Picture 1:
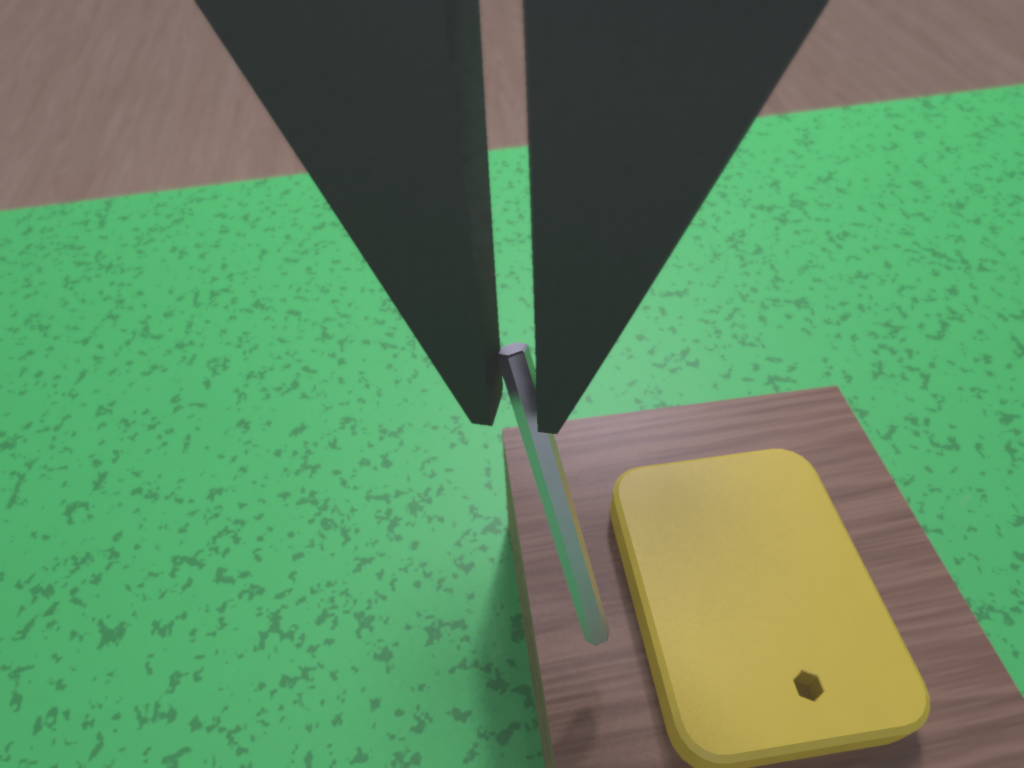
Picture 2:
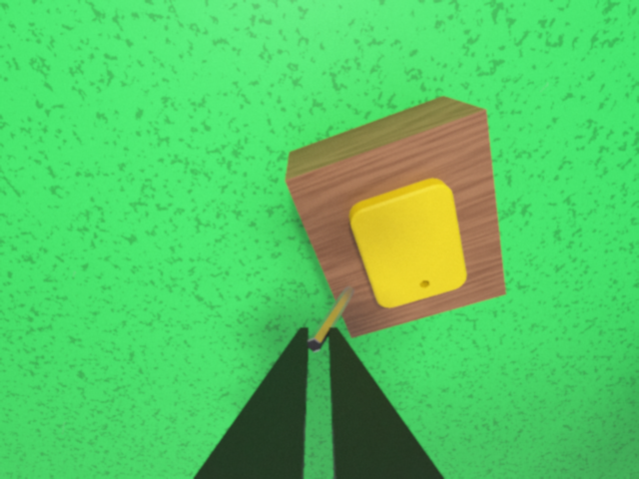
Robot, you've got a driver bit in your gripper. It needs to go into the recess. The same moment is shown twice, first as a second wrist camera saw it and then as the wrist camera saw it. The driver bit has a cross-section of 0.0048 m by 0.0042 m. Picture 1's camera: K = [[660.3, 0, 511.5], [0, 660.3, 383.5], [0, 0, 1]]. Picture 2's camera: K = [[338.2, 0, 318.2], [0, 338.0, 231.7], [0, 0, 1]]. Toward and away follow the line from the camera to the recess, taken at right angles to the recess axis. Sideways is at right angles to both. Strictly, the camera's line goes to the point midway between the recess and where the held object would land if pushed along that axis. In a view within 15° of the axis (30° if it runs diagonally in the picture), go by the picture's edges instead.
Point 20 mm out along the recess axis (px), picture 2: [439, 312]
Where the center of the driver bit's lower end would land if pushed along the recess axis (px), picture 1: [596, 643]
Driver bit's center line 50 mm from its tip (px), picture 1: [525, 395]
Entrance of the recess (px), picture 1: [808, 685]
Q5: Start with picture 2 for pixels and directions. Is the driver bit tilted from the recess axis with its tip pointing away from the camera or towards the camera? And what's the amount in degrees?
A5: Away, 25.5°
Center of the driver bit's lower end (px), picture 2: [349, 290]
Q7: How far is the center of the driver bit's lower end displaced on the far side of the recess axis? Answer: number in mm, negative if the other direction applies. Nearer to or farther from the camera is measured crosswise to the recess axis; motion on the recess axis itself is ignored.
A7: -13.4
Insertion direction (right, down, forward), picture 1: [0.03, 0.64, 0.77]
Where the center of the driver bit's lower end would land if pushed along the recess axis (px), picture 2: [348, 285]
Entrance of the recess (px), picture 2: [424, 284]
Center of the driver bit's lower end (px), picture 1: [597, 636]
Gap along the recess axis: 3.6 mm
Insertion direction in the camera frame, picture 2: [-0.04, -0.47, 0.88]
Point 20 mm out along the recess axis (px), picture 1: [850, 647]
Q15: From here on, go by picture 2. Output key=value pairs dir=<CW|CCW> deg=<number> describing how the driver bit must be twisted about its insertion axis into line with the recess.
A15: dir=CCW deg=19.5
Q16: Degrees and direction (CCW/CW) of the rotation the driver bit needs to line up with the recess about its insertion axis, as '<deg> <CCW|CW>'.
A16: 19.5 CCW
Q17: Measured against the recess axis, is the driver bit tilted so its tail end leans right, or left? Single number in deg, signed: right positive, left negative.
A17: -10.0
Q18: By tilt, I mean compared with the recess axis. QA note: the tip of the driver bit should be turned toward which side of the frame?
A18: Left
